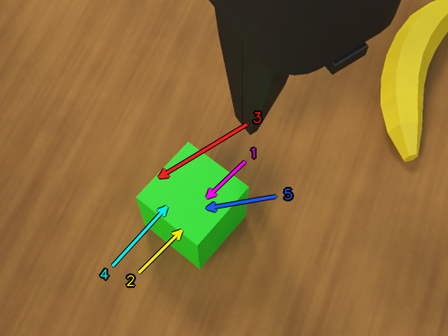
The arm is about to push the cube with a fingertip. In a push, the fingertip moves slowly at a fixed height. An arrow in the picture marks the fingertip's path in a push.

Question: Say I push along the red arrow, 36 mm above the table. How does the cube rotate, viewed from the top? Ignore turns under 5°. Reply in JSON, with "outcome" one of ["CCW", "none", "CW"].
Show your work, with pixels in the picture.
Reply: The push goes from [246, 124] to [159, 176].
In the picture, it goes mostly left.
The center of mass is at [194, 206]. Projected to the push's height, it's at [192, 196].
The push's line passes above the center of mass.
Pushing left, above the center of mass, turns it counterclockwise.
Answer: {"outcome": "CCW"}
